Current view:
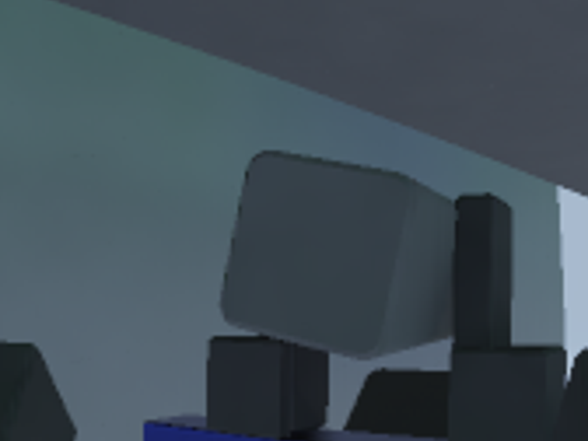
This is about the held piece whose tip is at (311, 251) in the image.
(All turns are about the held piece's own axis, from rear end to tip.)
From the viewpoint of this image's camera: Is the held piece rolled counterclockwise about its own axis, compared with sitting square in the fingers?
No
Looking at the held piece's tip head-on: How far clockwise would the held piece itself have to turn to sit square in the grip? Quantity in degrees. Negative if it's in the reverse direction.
-12
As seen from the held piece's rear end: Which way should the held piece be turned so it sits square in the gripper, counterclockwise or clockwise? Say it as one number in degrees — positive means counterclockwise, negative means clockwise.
-12
